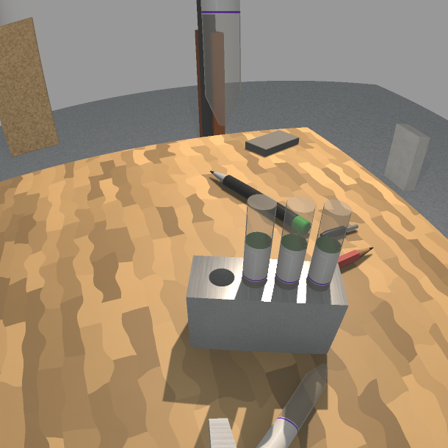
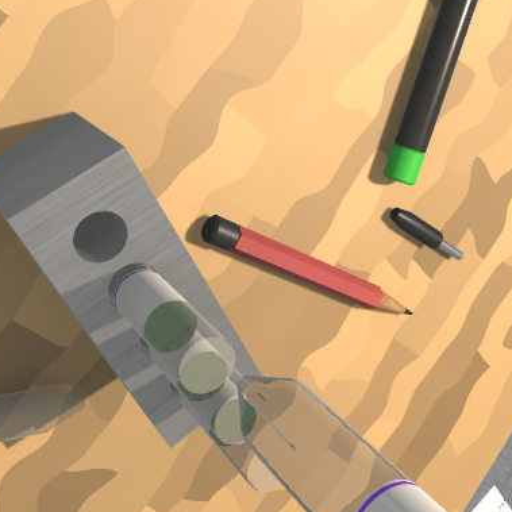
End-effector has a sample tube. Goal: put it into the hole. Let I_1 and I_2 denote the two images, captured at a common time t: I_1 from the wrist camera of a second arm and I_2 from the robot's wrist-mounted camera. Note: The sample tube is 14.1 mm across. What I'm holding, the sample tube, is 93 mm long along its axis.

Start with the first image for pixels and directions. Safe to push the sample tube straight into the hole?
Yes. It's lined up and straight, so push it straight in.
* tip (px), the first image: x=223, y=124
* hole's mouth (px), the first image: x=221, y=277
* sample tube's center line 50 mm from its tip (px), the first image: x=220, y=5
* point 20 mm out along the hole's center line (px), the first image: x=222, y=250
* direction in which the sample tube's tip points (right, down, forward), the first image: [0.05, 0.69, 0.72]
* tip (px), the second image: x=245, y=384
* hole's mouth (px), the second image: x=100, y=237
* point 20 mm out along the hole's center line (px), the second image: x=125, y=261
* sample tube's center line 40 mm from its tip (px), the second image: x=361, y=500
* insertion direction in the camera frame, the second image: [-0.58, -0.22, 0.79]
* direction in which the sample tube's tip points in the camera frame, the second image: [-0.58, -0.22, 0.79]
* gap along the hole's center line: 89 mm
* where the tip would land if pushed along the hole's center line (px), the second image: x=100, y=237
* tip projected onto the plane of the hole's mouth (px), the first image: x=222, y=277
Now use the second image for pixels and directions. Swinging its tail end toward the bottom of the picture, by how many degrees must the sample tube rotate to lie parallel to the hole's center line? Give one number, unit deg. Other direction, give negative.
0
